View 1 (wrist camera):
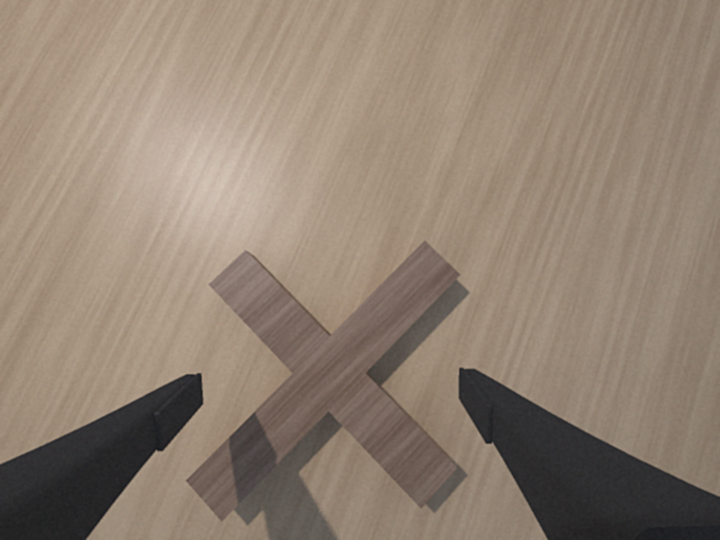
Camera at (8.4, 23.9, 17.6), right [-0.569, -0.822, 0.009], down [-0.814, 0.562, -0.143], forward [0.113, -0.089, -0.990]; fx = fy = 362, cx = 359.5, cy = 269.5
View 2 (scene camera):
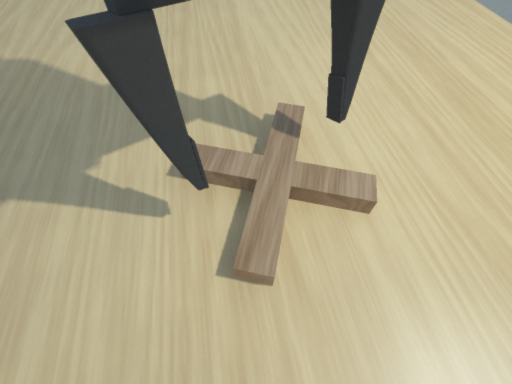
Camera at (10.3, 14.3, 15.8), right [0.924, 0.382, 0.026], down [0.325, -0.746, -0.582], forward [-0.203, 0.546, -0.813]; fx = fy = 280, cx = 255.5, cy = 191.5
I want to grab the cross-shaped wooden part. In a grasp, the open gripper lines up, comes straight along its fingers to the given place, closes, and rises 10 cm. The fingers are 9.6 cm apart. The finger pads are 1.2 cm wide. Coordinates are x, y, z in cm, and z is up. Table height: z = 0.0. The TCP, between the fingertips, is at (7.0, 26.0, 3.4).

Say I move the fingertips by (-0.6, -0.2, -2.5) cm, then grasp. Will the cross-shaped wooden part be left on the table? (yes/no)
no

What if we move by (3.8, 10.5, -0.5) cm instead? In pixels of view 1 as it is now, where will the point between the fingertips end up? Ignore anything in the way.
(45, 462)

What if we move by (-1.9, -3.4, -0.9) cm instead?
(427, 371)
